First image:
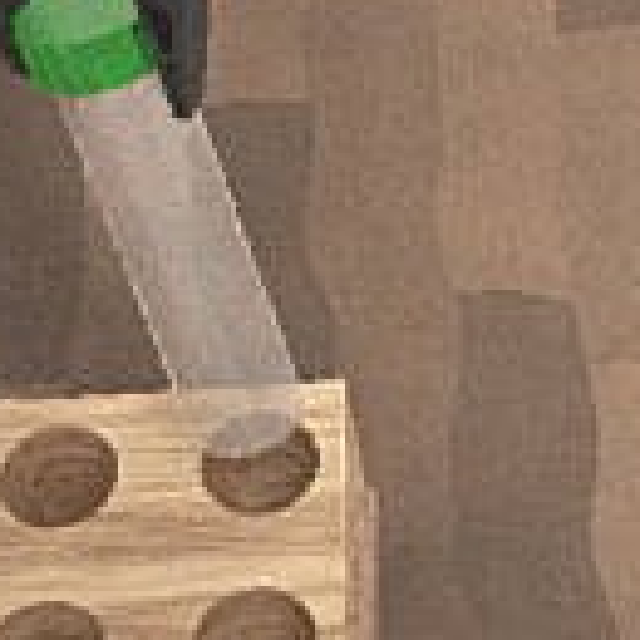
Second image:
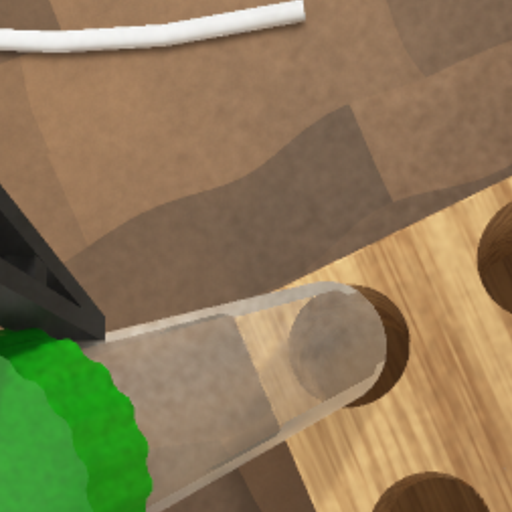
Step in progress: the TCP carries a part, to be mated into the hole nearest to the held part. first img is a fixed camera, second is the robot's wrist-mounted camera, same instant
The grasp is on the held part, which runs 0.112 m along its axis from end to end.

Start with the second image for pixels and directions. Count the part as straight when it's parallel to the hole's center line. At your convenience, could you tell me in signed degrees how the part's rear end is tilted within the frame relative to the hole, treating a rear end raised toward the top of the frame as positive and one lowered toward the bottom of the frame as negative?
-17°
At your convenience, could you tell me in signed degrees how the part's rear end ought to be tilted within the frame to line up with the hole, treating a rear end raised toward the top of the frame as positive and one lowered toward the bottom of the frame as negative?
+17°
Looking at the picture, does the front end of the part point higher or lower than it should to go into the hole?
higher
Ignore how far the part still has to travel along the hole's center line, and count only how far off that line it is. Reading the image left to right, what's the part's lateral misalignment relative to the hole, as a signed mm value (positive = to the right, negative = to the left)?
-3 mm
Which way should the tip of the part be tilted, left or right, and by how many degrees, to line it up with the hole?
Left, 13 degrees
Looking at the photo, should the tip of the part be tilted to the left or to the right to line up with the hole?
To the left.
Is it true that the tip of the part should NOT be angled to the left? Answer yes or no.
no
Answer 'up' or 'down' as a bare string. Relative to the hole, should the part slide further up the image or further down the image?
up
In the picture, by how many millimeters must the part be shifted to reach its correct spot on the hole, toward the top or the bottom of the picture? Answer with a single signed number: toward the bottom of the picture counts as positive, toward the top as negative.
-1 mm
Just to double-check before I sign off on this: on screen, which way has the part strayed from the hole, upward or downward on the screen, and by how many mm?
Downward, 1 mm
